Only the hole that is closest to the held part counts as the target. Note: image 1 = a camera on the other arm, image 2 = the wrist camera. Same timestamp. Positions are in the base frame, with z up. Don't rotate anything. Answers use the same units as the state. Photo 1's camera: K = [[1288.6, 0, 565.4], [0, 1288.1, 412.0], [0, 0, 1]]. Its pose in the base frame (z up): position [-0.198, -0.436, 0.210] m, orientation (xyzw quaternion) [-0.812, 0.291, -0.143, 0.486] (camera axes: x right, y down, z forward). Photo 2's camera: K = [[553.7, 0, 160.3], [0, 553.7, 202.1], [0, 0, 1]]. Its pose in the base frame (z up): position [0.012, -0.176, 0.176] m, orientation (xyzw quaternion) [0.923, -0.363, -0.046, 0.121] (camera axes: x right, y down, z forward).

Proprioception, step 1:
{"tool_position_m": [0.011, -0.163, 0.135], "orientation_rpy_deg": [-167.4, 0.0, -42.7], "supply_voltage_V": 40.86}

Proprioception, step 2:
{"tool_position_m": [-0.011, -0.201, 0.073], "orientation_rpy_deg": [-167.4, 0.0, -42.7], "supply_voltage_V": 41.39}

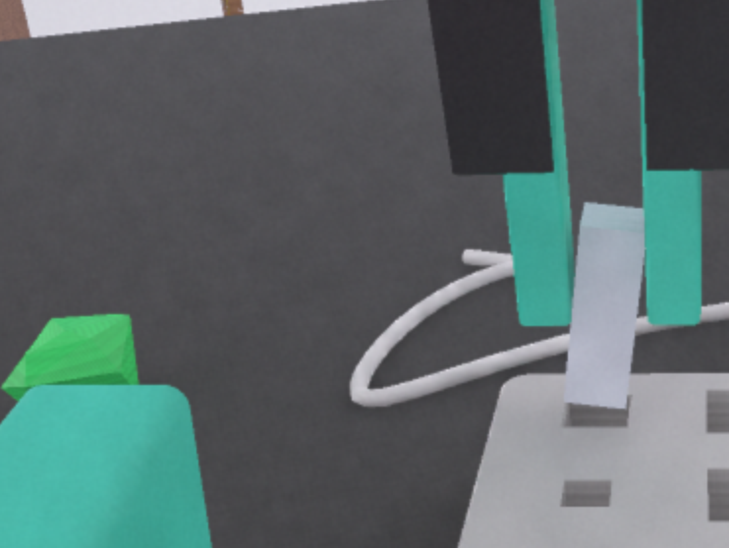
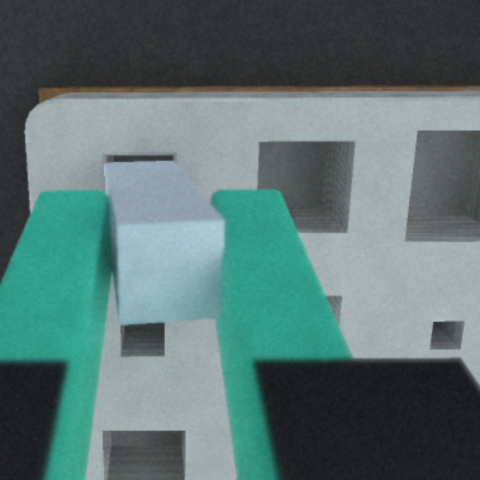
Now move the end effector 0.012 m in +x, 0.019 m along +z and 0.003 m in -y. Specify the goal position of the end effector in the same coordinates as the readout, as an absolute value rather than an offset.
[0.001, -0.204, 0.092]
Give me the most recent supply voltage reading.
41.39 V
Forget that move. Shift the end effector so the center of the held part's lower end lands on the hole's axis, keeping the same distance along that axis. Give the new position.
[-0.011, -0.201, 0.073]
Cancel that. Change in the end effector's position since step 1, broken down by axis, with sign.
[-0.022, -0.038, -0.062]
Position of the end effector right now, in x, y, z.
[-0.011, -0.201, 0.073]
